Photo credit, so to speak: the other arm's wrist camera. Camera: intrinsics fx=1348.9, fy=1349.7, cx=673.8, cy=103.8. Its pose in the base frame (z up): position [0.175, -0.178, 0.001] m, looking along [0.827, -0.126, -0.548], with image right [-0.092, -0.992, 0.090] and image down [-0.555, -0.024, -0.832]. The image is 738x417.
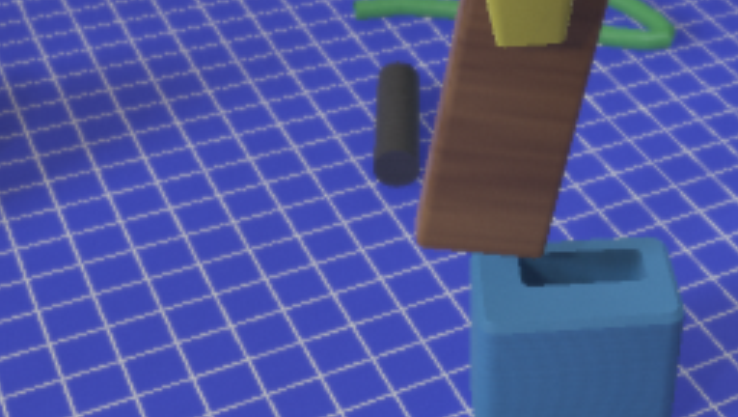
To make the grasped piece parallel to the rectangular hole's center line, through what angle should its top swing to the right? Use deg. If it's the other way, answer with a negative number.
-10
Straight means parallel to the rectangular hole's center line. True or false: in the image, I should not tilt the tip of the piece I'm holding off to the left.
True
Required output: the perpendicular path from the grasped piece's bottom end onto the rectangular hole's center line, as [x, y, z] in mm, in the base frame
[2.0, -21.9, 0.0]
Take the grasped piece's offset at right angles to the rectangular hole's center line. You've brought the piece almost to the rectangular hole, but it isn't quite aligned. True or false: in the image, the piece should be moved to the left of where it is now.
False
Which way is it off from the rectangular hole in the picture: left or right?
Left
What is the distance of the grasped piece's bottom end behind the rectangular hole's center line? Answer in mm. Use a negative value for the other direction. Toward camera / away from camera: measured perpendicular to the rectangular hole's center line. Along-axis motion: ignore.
-2.7
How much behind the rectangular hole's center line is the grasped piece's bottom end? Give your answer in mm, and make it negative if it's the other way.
-2.7
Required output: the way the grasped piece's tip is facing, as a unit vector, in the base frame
[-0.07, 0.17, -0.98]
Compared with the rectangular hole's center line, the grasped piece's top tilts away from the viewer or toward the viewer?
away
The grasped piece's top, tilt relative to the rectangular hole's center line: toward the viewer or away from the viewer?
away
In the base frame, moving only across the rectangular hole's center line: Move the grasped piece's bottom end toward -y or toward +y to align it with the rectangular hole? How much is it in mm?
21.9 mm -y
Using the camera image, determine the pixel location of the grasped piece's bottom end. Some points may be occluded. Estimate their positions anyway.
(478, 242)
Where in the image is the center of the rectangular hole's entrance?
(582, 267)
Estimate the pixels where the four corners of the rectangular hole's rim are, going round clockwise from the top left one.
(517, 254), (640, 247), (648, 280), (521, 287)
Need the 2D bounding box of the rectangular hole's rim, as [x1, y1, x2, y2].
[517, 247, 648, 287]
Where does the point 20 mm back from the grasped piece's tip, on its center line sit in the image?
(497, 161)
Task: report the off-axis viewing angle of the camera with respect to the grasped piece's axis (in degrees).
55
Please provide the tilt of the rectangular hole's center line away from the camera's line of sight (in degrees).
50
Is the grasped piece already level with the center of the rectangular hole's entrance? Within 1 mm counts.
no
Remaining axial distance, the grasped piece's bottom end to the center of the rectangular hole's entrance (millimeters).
8.1 mm
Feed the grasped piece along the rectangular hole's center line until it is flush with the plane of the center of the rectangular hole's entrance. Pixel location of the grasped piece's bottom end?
(478, 272)
